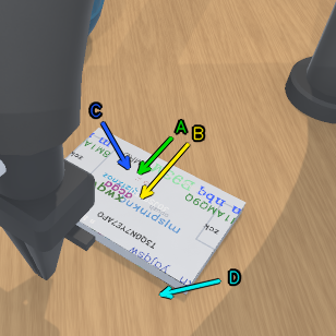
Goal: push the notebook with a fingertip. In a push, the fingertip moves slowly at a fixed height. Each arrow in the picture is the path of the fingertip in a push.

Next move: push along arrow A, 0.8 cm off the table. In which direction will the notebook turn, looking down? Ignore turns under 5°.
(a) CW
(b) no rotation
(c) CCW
c
